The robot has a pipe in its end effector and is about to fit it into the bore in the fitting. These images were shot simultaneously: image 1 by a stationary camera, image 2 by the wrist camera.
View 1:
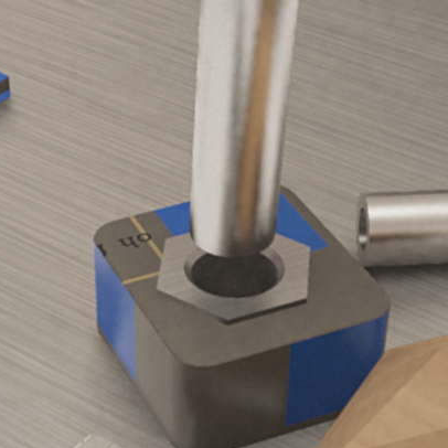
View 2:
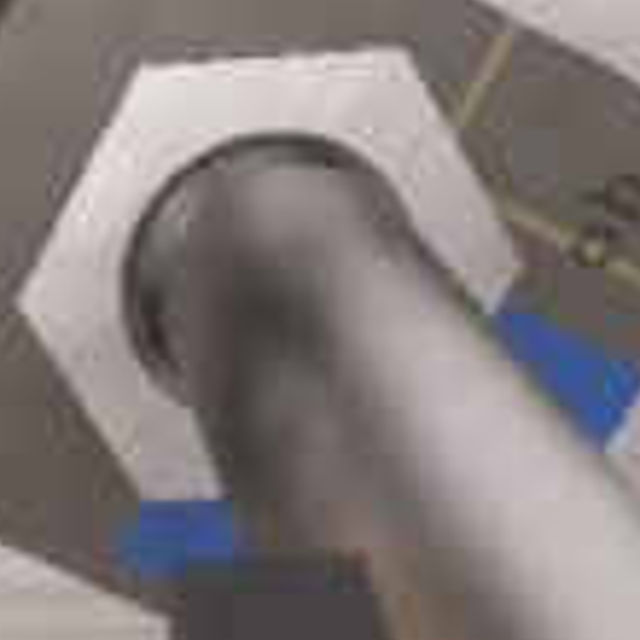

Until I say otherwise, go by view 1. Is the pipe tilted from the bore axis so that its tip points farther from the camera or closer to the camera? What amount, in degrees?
Farther, 1°

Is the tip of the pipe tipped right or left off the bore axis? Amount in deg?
Left, 2°

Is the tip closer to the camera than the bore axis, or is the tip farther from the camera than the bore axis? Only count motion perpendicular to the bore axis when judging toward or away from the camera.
Closer

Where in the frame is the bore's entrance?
x=234, y=267

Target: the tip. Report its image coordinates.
x=232, y=231

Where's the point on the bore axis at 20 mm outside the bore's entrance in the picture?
x=237, y=191

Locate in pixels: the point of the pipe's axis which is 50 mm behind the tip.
x=247, y=20

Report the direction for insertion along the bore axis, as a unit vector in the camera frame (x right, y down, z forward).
[0.05, 0.75, 0.66]

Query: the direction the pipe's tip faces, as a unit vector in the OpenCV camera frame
[0.02, 0.73, 0.68]

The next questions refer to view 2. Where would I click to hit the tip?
x=293, y=298

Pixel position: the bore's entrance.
x=269, y=283

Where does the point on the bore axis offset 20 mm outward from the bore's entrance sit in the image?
x=318, y=351

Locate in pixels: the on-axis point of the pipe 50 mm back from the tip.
x=420, y=521

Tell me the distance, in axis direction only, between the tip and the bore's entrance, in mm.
10.5 mm

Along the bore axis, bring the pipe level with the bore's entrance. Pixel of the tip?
x=269, y=265

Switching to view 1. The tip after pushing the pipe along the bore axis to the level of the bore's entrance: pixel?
x=230, y=270
